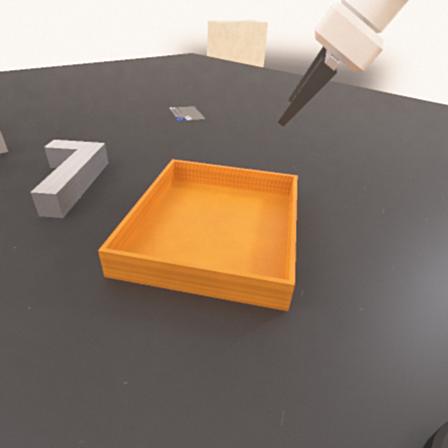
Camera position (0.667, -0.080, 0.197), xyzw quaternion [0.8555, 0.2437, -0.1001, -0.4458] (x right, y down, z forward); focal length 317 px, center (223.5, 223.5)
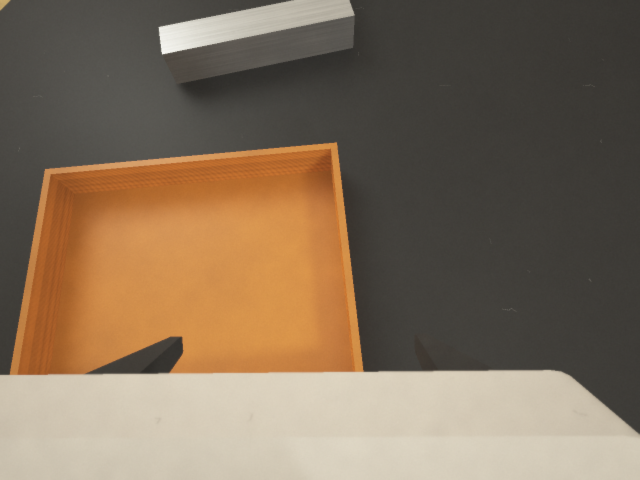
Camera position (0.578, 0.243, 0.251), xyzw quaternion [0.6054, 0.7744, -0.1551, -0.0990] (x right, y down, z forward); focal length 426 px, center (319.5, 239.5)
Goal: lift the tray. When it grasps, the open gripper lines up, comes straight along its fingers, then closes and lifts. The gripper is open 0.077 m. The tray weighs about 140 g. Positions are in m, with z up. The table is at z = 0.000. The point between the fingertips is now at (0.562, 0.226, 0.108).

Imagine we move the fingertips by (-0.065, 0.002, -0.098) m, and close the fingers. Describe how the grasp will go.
It's held firmly, and lifts cleanly.

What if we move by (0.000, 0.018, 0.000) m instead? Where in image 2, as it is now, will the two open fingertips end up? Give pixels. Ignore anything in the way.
(233, 357) and (469, 355)

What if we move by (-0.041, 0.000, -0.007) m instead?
(226, 240) and (430, 236)

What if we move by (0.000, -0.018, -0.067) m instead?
(194, 353) and (353, 351)

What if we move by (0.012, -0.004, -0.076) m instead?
(219, 386) and (376, 385)

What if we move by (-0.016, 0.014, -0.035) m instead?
(255, 325) and (440, 322)

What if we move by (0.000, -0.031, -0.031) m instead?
(138, 335) and (325, 333)

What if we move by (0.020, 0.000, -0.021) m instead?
(182, 407) and (394, 405)
